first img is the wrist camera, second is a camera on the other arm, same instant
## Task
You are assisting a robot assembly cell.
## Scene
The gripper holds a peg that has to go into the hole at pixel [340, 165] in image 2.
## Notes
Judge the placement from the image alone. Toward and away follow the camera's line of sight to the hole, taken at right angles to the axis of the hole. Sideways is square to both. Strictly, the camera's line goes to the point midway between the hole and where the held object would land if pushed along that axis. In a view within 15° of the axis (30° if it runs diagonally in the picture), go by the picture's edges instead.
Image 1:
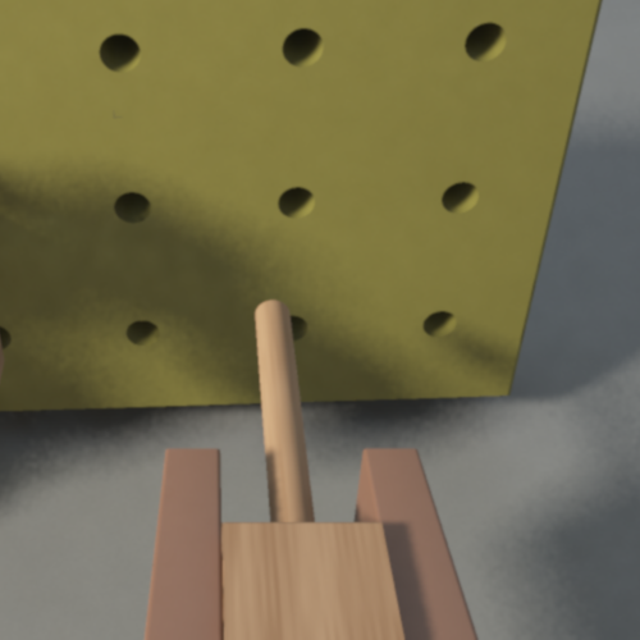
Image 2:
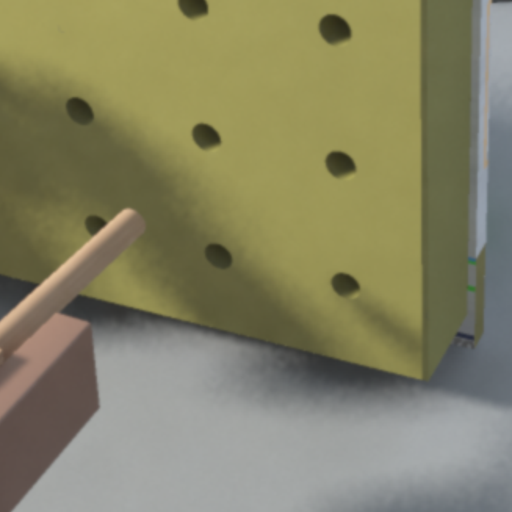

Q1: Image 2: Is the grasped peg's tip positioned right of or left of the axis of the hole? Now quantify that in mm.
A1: 20.3 mm left

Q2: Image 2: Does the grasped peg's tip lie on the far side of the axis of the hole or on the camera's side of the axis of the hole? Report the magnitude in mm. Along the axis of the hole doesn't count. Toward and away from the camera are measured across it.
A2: 24.6 mm to the far side

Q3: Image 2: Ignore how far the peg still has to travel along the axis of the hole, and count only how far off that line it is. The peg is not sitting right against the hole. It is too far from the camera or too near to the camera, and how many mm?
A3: Too far from the camera, by 24.6 mm.

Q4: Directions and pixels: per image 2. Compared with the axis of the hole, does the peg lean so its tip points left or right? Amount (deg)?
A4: 3° right

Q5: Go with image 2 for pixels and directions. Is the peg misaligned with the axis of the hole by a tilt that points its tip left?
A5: no

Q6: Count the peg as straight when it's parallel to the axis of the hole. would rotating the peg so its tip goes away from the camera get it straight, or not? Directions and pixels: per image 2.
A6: no

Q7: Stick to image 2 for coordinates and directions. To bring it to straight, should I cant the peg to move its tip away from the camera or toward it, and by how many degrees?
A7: Tip toward the camera, 2°
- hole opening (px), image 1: (460, 197)
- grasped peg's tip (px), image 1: (272, 314)
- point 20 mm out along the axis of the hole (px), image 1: (492, 273)
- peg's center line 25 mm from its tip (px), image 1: (283, 430)
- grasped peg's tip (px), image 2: (132, 222)
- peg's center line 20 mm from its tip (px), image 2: (67, 282)
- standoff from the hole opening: 18.7 mm
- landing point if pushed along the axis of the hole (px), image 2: (185, 167)
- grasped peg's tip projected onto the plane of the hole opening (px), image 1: (263, 242)

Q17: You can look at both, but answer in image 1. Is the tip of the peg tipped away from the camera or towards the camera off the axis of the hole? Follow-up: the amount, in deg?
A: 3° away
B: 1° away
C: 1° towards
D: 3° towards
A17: A

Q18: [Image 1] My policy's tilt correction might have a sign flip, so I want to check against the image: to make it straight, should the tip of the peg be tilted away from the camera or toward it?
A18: The tip should be tilted toward the camera.
